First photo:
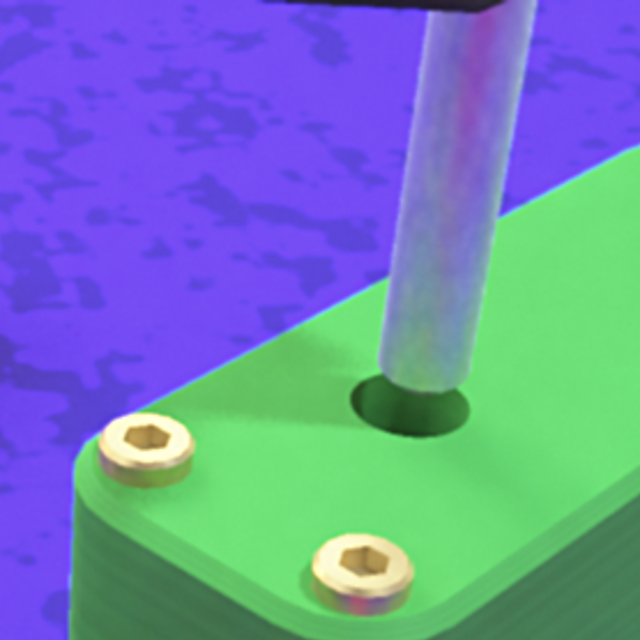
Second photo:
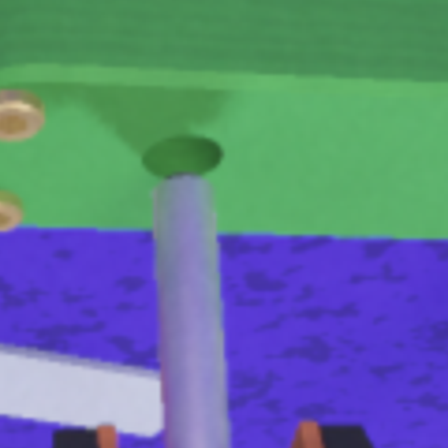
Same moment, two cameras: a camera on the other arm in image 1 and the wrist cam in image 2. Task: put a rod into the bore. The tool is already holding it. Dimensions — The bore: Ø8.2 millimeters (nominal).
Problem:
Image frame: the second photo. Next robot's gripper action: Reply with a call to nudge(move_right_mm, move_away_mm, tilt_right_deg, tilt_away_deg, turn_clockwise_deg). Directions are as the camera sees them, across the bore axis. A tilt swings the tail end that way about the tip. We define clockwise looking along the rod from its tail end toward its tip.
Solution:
nudge(0.2, -0.6, 2, -2, 0)
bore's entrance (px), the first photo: (410, 404)
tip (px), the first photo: (421, 378)
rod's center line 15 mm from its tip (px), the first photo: (454, 179)
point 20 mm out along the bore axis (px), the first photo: (446, 132)
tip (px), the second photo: (182, 182)
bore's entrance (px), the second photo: (182, 158)
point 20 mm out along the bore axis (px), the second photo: (198, 340)
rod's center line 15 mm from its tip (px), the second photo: (189, 320)
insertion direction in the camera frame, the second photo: [-0.03, -0.93, 0.36]
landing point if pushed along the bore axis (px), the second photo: (180, 161)
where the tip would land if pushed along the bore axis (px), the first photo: (417, 408)
